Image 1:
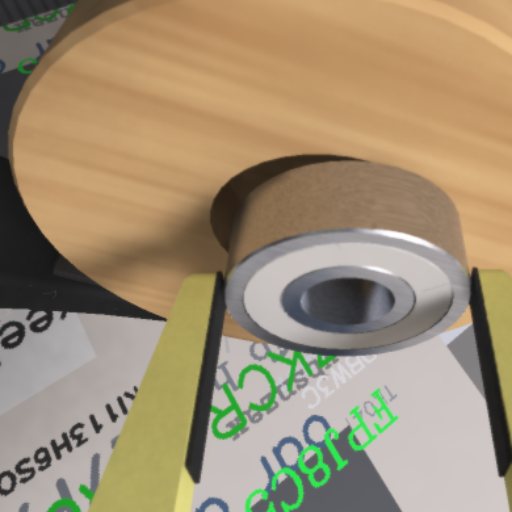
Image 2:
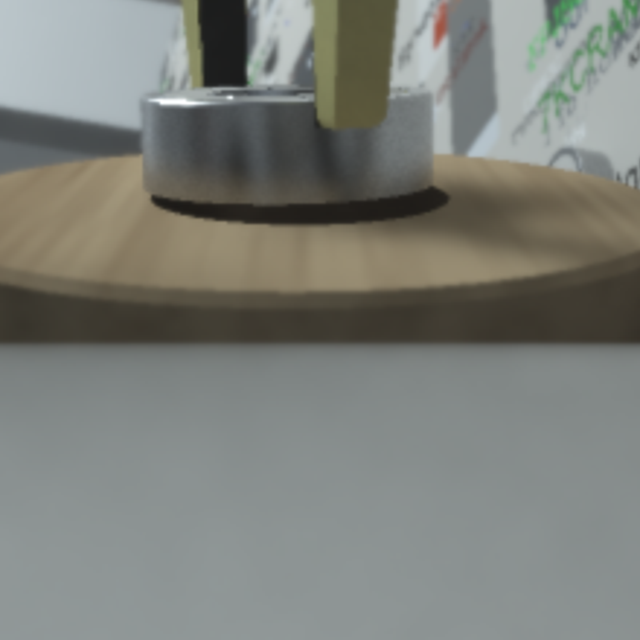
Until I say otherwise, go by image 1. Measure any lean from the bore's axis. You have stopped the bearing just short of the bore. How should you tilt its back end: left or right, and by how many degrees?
Left, 2°

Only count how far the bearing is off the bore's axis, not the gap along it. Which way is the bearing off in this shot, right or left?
It's off to the right.
